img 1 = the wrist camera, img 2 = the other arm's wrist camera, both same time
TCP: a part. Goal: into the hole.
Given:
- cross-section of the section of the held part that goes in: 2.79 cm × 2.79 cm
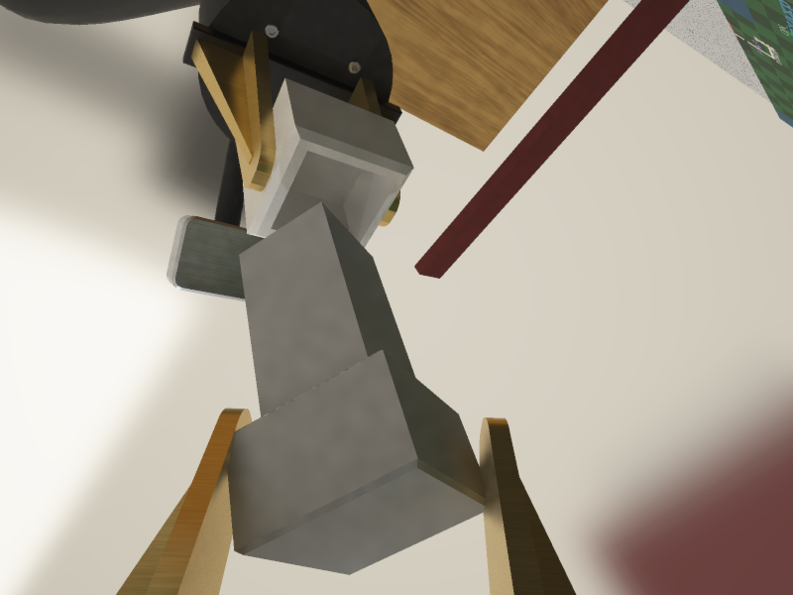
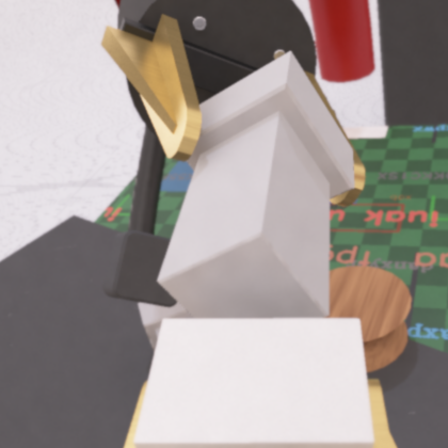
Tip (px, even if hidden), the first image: [308, 254]
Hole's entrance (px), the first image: [333, 205]
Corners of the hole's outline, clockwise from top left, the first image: [307, 150], [397, 180], [355, 250], [270, 228]
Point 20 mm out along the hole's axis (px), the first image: [344, 249]
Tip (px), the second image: [244, 300]
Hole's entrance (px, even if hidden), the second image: [268, 376]
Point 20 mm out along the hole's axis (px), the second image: [271, 311]
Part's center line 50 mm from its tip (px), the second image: [263, 179]
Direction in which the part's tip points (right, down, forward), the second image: [-0.04, 0.63, -0.78]
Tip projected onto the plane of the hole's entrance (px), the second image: [240, 345]
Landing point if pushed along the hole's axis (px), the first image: [303, 225]

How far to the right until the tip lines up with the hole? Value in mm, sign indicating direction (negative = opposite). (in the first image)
10.3

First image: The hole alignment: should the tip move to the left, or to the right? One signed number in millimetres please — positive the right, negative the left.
10.3

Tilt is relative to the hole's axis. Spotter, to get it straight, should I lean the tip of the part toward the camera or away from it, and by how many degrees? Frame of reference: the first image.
Away from the camera, 1.6°

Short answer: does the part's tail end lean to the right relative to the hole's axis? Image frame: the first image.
Yes

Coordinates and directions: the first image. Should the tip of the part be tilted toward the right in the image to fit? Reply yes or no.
yes

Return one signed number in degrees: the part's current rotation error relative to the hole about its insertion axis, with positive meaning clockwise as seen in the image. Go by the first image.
31.7

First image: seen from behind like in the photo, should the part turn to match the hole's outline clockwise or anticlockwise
anticlockwise

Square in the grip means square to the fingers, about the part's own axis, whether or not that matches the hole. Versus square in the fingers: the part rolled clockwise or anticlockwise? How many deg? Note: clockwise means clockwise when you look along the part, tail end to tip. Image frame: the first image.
Anticlockwise, 29.6°

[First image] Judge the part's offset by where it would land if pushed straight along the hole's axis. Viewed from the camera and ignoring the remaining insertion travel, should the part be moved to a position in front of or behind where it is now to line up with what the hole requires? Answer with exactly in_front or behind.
in_front
